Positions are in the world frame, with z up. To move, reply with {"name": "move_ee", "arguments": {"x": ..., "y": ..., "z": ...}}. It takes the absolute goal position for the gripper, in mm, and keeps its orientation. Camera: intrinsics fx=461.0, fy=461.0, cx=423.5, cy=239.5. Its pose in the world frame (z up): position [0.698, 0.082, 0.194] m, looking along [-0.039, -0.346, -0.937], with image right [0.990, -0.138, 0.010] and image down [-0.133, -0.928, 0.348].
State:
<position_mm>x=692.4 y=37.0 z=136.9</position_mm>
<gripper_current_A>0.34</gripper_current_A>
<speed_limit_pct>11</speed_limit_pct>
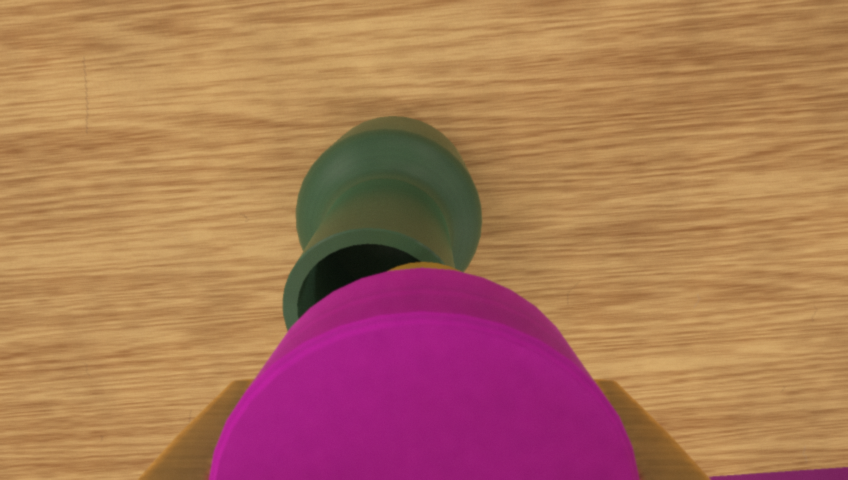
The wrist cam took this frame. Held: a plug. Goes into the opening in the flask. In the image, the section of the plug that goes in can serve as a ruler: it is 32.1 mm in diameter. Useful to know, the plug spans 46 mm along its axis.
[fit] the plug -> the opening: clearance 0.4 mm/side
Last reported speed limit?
11%
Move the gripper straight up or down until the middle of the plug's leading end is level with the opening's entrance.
{"name": "move_ee", "arguments": {"x": 692.4, "y": 37.0, "z": 127.0}}
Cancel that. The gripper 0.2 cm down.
{"name": "move_ee", "arguments": {"x": 692.4, "y": 37.0, "z": 134.9}}
